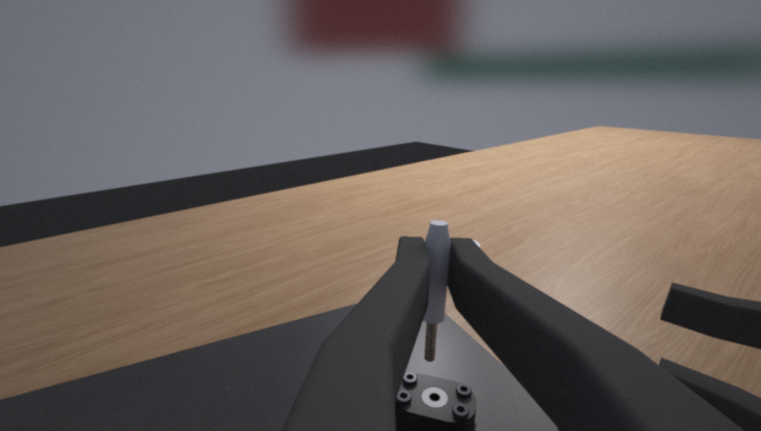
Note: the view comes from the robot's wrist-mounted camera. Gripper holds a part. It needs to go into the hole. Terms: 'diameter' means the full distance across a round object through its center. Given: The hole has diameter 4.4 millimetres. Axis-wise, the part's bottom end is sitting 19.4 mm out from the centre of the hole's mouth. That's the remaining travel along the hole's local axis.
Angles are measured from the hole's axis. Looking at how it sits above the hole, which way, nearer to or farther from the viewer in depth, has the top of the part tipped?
Away from the viewer

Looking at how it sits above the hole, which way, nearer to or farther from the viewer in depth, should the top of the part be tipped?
Toward the viewer

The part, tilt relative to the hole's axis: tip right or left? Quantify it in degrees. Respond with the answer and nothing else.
Left, 1°

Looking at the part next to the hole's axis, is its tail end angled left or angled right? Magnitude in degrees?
Right, 1°

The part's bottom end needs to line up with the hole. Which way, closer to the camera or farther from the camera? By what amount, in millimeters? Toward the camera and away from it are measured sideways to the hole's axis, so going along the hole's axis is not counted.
Farther, 1.6 mm

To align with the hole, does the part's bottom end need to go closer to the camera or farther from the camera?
Farther

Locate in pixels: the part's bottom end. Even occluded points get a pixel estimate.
[429, 359]

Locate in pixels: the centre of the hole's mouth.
[434, 397]

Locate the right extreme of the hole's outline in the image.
[440, 397]

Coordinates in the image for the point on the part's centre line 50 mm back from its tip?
[438, 233]

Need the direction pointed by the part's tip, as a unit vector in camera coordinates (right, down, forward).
[-0.02, 0.96, 0.28]

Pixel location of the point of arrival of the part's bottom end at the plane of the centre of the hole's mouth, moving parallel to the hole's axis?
[427, 399]

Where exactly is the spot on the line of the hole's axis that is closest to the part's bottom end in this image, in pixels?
[436, 357]

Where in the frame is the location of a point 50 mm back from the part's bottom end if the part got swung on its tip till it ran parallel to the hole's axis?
[434, 236]
